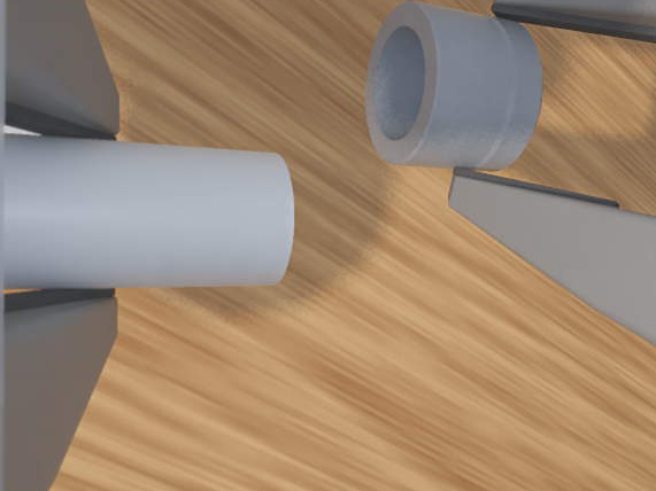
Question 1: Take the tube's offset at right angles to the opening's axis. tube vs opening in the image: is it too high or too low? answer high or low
low
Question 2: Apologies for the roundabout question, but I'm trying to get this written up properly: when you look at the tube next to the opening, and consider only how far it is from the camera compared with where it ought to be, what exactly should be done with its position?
Move it farther from the camera
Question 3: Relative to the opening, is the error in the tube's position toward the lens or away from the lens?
Toward the lens
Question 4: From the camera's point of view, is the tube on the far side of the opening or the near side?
The near side
